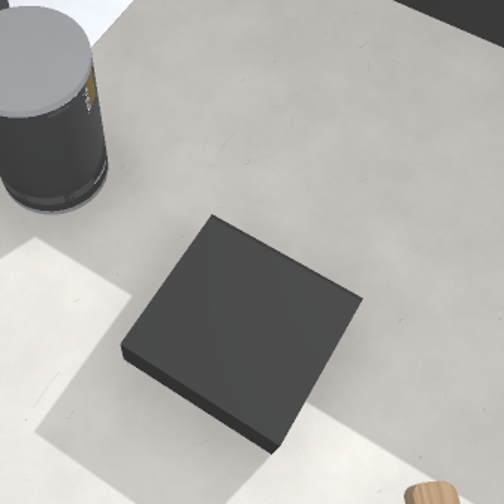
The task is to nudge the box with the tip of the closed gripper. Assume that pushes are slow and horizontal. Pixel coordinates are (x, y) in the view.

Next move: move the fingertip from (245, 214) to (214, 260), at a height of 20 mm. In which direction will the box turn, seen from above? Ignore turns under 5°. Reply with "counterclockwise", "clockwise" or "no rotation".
counterclockwise
